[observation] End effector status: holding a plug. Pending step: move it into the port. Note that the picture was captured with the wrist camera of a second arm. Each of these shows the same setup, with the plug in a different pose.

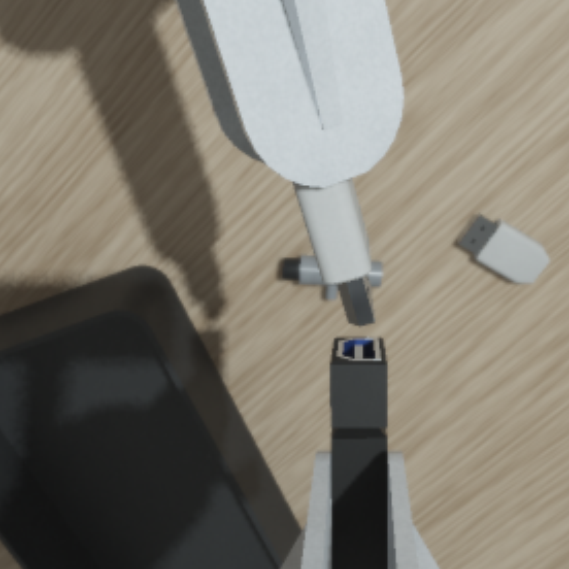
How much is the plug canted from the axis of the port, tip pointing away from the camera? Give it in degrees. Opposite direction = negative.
16
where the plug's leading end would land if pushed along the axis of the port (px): [361, 334]
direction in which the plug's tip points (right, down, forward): [0.26, 0.87, 0.41]

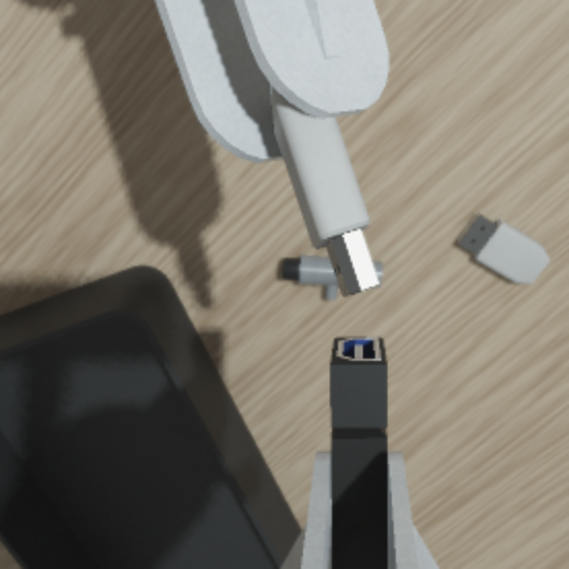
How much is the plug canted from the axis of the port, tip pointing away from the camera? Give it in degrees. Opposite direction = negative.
-9
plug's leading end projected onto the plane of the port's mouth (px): [359, 348]
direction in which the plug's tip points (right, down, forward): [0.32, 0.95, 0.01]

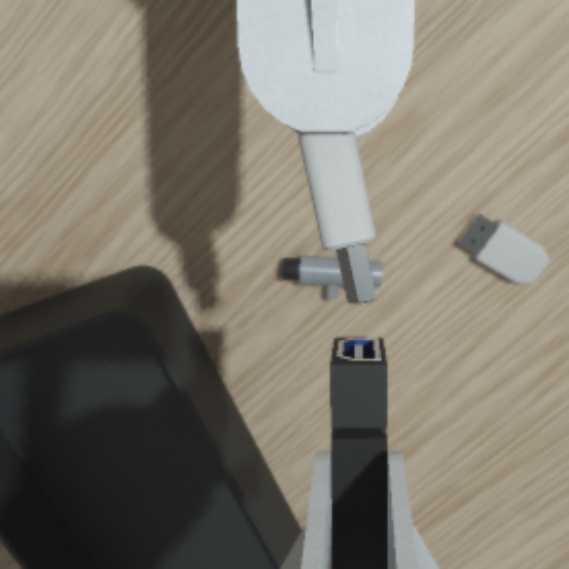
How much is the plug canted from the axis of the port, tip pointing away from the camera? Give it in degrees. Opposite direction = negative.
1
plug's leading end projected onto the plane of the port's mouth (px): [362, 345]
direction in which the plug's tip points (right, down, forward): [0.21, 0.96, 0.17]

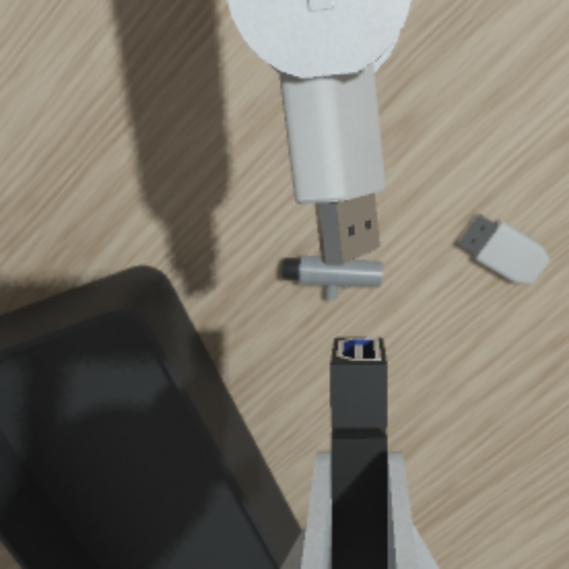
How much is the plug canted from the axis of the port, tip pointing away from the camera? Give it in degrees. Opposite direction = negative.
2
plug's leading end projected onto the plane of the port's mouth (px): [350, 354]
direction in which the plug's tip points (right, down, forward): [0.11, 0.97, 0.21]

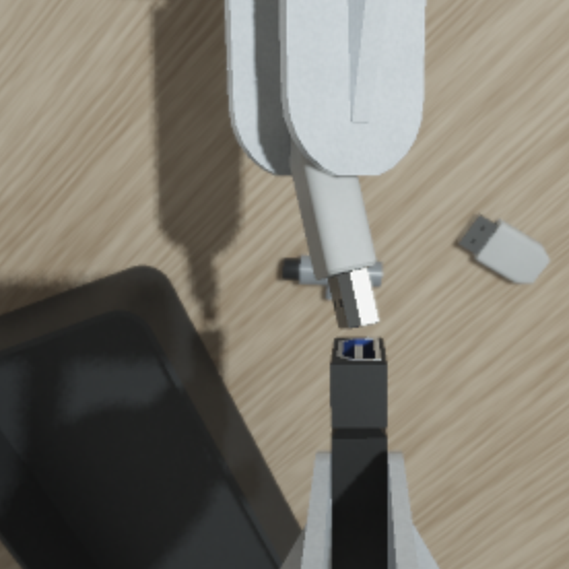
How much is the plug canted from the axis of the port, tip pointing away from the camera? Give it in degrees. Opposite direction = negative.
-9
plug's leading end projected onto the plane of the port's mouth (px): [356, 340]
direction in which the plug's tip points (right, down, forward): [0.22, 0.98, 0.01]

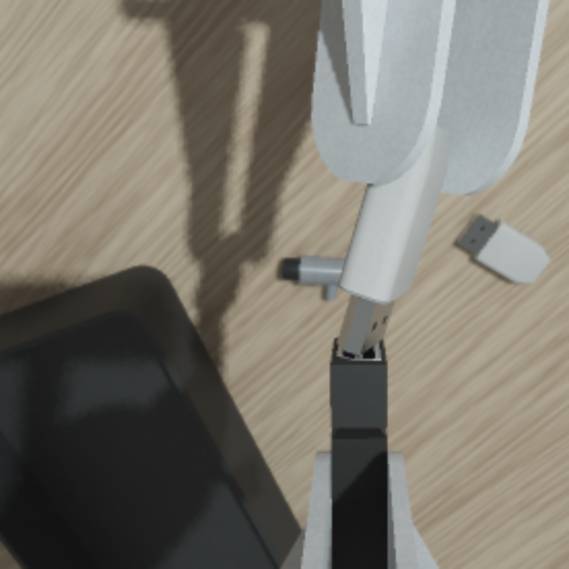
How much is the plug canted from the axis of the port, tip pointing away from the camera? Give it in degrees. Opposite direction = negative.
4
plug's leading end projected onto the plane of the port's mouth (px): [358, 348]
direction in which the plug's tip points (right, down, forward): [-0.28, 0.93, 0.23]
